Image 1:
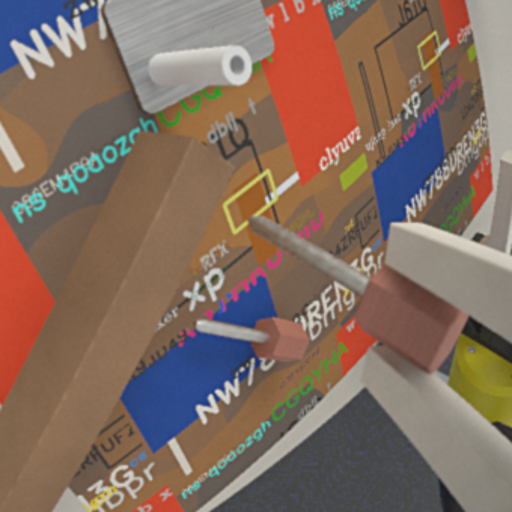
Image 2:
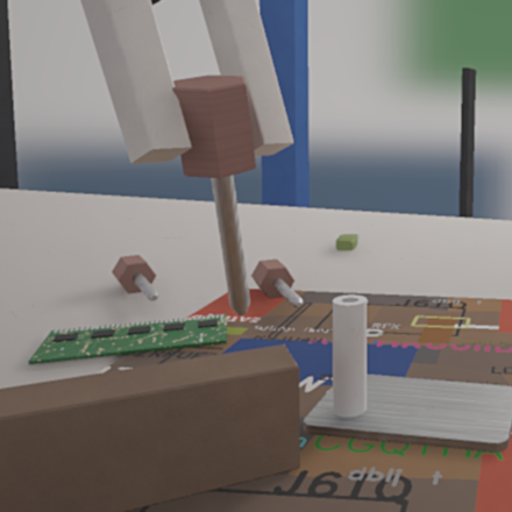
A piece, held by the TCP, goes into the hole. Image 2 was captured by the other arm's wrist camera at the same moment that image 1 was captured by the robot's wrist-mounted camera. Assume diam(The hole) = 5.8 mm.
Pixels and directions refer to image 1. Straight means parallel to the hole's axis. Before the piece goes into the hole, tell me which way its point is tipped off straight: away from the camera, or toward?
Toward

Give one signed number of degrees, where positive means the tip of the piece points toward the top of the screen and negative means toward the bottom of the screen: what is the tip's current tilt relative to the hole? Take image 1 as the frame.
11

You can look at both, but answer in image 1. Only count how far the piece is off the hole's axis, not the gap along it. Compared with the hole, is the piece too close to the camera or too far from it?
Too far

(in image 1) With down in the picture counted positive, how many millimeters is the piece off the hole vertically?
42 mm
